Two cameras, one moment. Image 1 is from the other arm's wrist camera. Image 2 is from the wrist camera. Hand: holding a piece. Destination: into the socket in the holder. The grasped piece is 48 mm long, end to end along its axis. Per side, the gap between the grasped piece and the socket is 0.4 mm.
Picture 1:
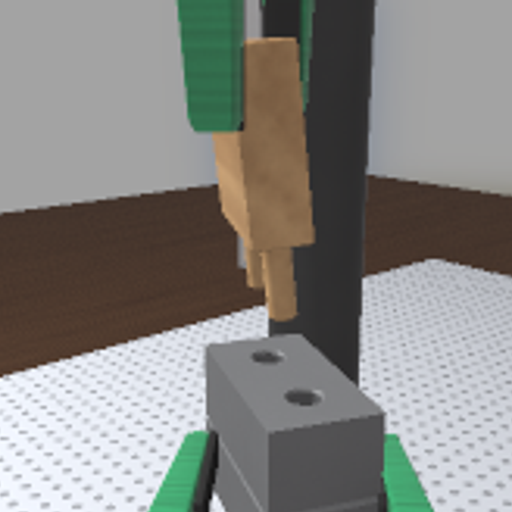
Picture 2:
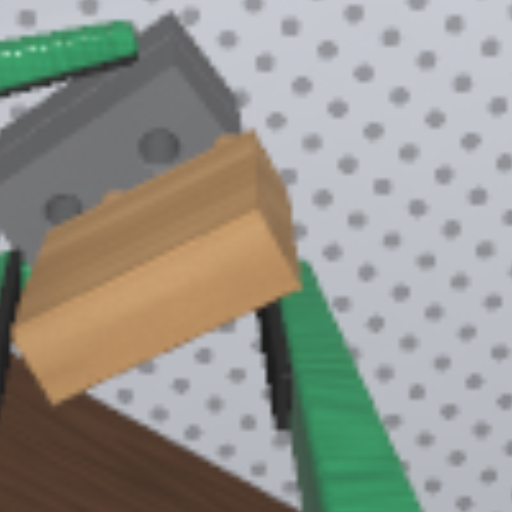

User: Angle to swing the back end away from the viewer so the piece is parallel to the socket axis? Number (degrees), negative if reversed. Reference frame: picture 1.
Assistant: 2
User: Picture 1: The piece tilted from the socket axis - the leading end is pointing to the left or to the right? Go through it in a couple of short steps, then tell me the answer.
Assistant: Leading end at (271, 300)
30 mm back along its center line: (254, 146)
If it were straight, that would be at (272, 144)
The difference has a component of 17.0 px to the left
At about 5.47 px/mm, that's 17.0 / 5.47 = 3.1 mm
Its back end leans asin(3.1 / 30) = 6° that way, so its leading end points to the right
Answer: Right
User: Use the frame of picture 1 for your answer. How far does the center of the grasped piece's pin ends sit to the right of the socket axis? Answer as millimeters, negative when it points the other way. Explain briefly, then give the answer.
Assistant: Leading end at (271, 300), socket at (285, 375)
Gap along the axis ≈ 11.1 mm
Pushed straight in, it lands at (271, 353)
Its miss has a component of 14.1 px to the left
Scale that way ≈ 5.16 px/mm
Offset = 14.1 / 5.16 = 2.7 mm
Answer: -2.7
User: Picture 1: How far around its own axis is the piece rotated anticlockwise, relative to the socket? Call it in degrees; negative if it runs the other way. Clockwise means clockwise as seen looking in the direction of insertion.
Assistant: -7
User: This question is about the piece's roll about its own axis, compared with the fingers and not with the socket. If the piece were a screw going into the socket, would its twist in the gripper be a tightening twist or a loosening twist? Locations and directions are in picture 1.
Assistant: It would be a loosening twist of 30 degrees.
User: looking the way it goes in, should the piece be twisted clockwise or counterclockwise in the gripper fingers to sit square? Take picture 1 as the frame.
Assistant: clockwise
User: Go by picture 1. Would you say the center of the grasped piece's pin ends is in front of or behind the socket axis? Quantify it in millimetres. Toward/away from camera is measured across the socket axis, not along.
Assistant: Behind, 11.0 mm
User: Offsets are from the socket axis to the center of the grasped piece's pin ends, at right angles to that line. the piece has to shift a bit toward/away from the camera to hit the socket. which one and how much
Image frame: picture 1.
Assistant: toward, 11.0 mm
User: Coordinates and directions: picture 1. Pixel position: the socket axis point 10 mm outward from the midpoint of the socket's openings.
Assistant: (286, 325)
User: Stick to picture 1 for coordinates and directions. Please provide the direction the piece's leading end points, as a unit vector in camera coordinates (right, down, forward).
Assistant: [0.10, 0.93, 0.35]
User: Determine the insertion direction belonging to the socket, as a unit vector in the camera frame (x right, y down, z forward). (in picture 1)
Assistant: [-0.01, 0.95, 0.32]
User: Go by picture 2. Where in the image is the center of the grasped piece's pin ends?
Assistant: (172, 178)
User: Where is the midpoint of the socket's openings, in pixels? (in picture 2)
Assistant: (111, 183)
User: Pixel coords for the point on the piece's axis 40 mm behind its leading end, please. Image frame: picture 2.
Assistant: (156, 283)
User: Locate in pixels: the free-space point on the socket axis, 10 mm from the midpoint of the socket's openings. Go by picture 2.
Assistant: (109, 209)
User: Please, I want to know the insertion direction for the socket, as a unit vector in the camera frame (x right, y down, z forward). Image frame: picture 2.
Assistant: [0.00, -0.35, 0.94]
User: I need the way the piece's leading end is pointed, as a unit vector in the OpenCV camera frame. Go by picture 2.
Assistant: [0.06, -0.26, 0.96]
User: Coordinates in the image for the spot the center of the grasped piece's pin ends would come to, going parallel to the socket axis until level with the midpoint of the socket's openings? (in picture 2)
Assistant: (171, 150)
